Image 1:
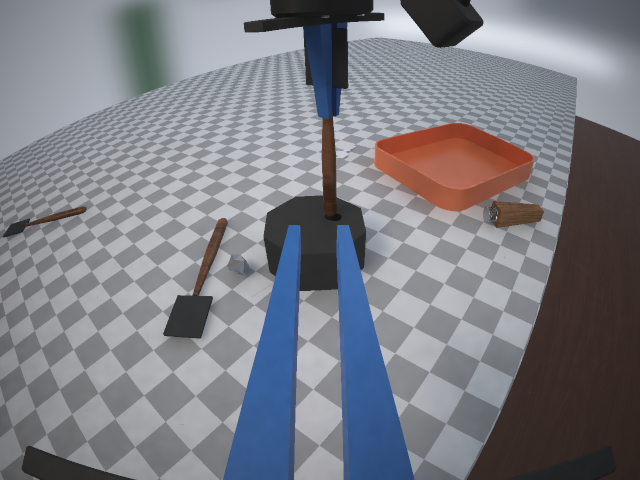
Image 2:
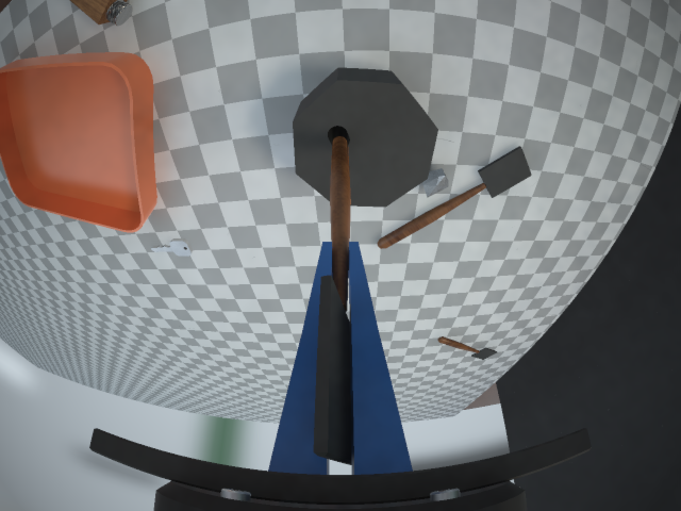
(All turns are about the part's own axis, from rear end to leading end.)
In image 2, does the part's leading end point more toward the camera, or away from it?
away
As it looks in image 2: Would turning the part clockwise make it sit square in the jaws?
yes
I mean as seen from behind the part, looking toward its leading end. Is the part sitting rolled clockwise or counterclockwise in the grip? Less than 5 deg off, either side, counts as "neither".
counterclockwise
